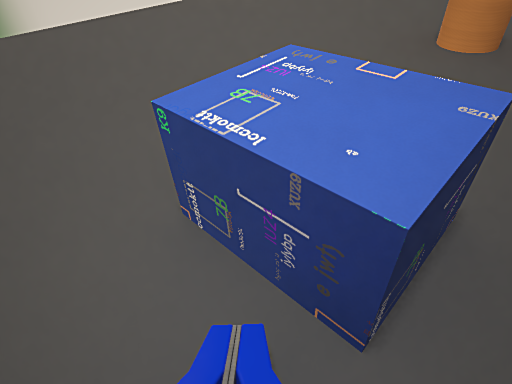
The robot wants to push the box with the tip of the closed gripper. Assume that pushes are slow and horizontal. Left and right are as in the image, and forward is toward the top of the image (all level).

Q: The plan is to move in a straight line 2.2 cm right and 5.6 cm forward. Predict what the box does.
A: It slides along with almost no turn.
